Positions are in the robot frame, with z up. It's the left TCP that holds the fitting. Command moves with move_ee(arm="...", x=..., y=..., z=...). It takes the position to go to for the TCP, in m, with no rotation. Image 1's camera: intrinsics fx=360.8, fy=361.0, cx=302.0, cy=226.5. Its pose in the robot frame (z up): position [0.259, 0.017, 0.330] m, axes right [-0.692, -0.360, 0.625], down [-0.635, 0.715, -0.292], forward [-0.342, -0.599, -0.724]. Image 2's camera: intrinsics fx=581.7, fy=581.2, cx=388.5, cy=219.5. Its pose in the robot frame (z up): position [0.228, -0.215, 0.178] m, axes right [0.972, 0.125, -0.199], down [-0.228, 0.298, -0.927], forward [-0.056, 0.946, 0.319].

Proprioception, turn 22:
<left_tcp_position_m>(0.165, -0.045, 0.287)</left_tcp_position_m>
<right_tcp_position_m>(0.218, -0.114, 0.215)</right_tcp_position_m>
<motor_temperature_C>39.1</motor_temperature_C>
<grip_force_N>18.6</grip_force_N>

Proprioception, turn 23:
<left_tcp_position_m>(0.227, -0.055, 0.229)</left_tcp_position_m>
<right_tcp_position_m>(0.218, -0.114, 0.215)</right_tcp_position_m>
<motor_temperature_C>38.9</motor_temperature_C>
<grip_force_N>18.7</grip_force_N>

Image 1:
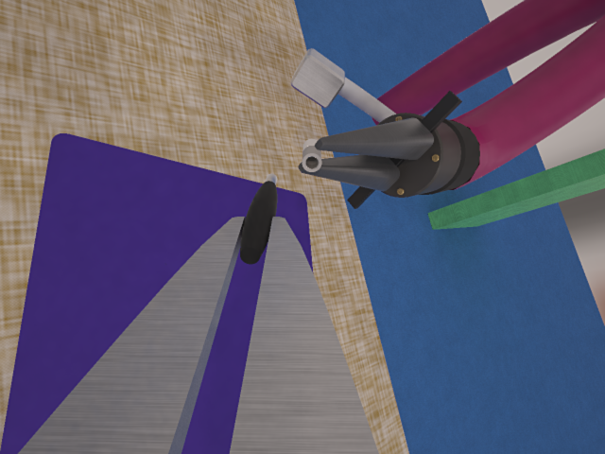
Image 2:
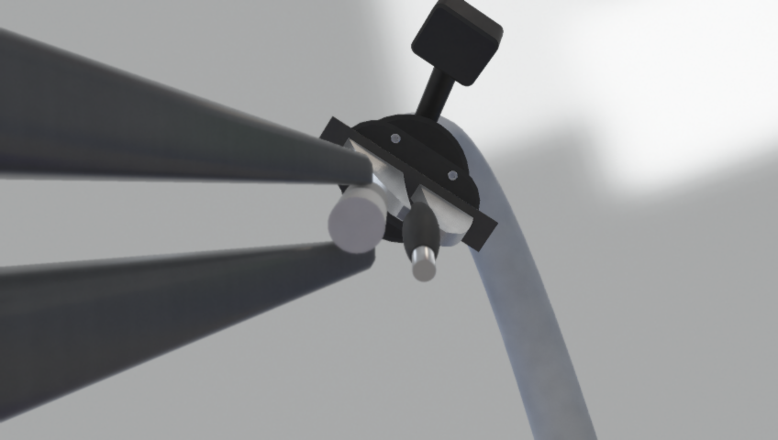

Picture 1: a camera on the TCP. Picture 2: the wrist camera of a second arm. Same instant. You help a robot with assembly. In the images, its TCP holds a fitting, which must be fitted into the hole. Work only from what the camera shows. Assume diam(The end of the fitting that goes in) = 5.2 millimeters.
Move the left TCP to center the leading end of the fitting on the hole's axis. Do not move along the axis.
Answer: move_ee(arm="left", x=0.219, y=-0.063, z=0.245)
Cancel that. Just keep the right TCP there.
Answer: move_ee(arm="right", x=0.218, y=-0.114, z=0.215)
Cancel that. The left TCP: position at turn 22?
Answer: (0.165, -0.045, 0.287)
